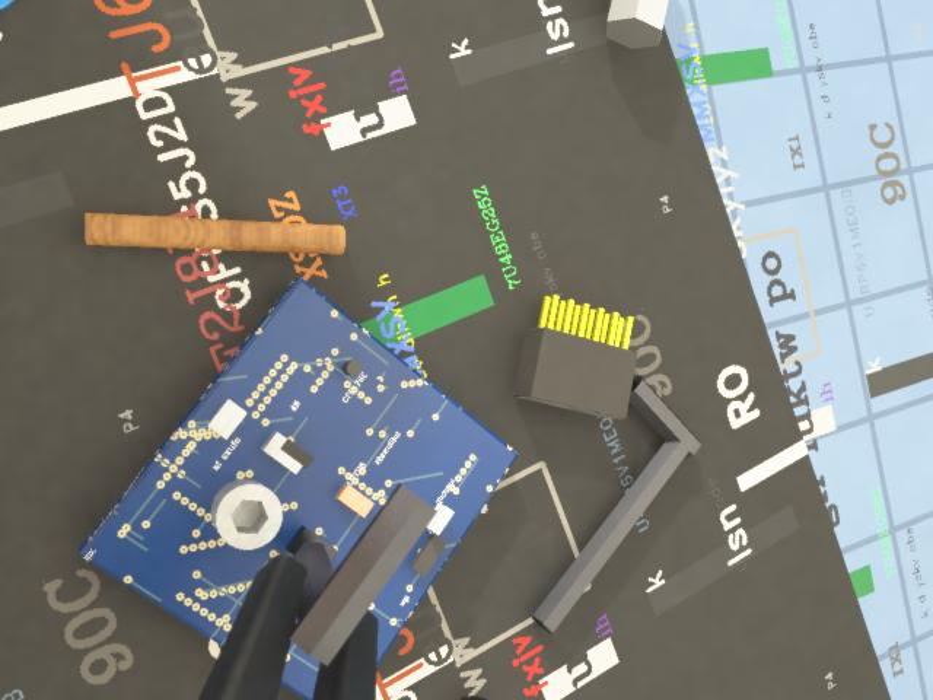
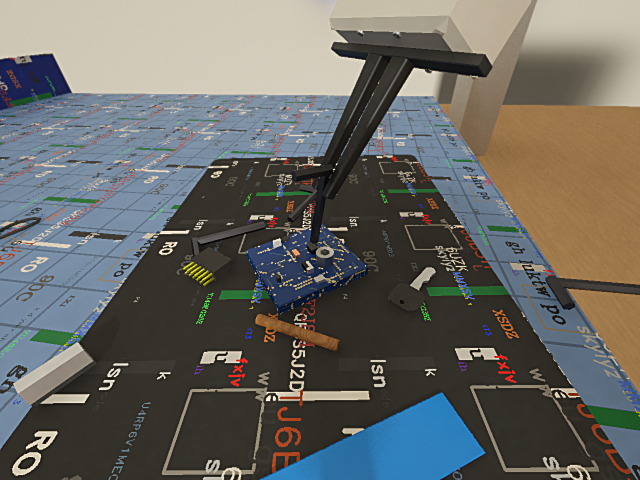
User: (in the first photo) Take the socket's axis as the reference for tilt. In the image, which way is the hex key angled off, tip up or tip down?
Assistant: Tip down
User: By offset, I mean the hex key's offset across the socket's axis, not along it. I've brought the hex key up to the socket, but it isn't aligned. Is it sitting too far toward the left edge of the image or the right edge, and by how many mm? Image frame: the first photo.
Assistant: The right edge, 14.4 mm
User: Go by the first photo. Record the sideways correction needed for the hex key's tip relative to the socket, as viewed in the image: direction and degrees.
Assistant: Left, 11°
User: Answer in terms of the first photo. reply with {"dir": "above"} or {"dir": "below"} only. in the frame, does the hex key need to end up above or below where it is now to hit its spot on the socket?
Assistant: {"dir": "above"}
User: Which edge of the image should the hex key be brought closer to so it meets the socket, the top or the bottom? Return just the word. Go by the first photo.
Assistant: top
